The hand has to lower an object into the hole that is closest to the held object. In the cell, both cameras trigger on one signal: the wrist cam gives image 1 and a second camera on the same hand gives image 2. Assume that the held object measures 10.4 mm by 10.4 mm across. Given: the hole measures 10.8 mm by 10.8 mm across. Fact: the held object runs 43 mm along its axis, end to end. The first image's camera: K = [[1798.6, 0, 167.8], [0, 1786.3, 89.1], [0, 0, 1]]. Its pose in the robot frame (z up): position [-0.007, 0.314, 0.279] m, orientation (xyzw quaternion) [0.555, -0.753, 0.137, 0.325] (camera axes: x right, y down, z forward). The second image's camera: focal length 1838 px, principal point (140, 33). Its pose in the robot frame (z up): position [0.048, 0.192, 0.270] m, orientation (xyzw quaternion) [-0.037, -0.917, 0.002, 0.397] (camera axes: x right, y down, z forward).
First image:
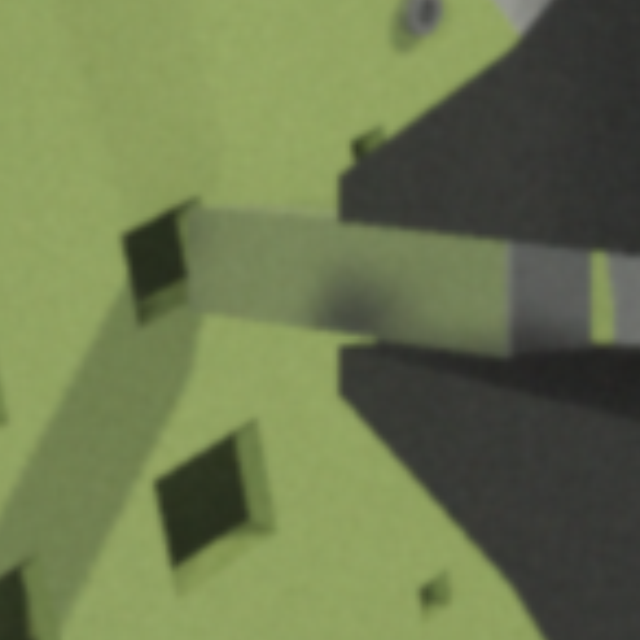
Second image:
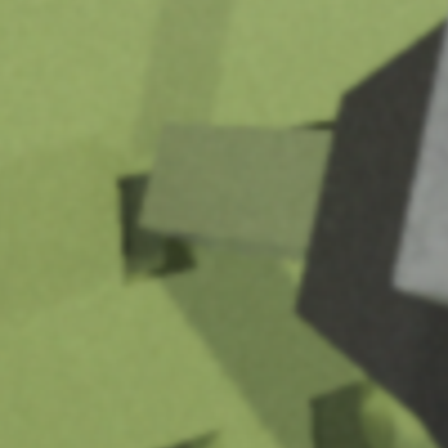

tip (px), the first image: (227, 256)
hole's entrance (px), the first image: (169, 261)
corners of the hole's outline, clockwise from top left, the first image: (119, 234), (199, 193), (216, 286), (138, 329)
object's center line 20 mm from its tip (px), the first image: (362, 270)
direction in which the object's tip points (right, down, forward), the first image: [-0.59, 0.01, 0.80]
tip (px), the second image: (189, 187)
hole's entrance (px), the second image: (157, 224)
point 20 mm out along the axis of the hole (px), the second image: (316, 232)
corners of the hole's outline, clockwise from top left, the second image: (116, 177), (189, 164), (196, 269), (124, 286)
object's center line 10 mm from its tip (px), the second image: (255, 193)
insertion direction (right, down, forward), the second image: [-0.73, 0.03, 0.69]
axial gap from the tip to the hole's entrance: 5 mm
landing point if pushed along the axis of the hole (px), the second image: (155, 186)
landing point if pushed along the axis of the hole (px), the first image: (197, 246)
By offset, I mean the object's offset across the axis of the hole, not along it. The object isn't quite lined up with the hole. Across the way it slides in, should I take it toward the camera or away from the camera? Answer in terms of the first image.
toward
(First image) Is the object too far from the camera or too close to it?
Too far from the camera, by 3 mm.
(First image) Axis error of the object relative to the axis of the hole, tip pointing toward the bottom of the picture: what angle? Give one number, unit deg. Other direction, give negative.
8
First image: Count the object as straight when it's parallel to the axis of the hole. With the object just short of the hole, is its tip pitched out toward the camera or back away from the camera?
Back away from the camera
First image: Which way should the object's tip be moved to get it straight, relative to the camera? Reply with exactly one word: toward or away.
toward
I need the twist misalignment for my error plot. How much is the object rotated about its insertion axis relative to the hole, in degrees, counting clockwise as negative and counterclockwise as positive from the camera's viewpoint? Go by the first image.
-21°
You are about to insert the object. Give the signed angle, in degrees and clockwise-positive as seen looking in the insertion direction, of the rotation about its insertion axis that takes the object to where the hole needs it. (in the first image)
-21°
